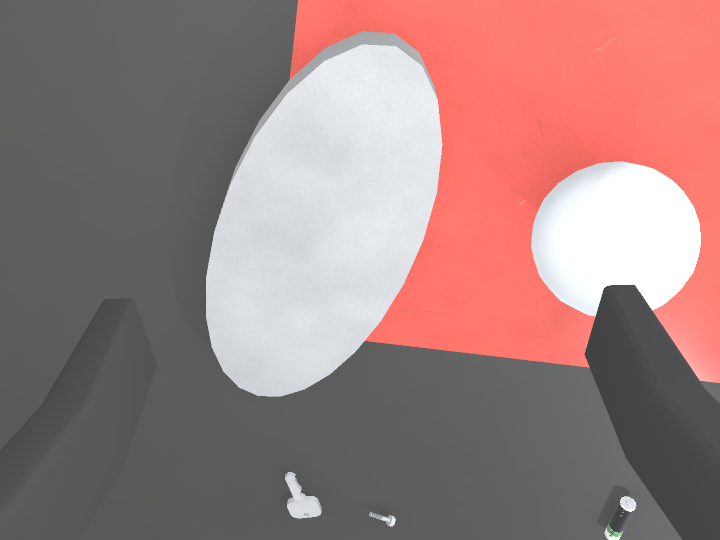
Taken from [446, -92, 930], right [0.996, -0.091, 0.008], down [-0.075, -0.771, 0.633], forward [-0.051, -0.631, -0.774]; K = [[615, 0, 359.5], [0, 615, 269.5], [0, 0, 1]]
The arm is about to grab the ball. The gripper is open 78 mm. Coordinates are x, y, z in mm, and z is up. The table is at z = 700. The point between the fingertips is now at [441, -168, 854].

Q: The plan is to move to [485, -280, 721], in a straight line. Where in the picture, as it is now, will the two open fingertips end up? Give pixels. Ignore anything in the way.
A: [393, 292] and [566, 288]

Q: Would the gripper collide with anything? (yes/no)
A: yes
